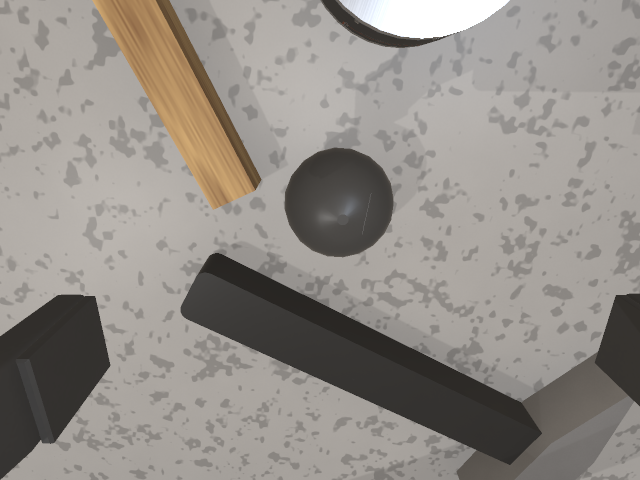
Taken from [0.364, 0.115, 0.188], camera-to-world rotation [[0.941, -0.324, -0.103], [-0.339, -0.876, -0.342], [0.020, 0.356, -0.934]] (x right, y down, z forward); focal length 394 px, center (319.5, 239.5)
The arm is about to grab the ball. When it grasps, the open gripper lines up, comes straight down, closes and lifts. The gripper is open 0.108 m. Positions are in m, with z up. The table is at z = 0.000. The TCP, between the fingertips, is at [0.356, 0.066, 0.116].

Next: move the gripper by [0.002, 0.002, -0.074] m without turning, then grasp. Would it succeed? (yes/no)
no

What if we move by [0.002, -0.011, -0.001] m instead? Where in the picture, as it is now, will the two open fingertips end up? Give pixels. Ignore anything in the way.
[140, 365] and [616, 362]

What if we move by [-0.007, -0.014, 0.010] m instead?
[87, 427] and [612, 422]
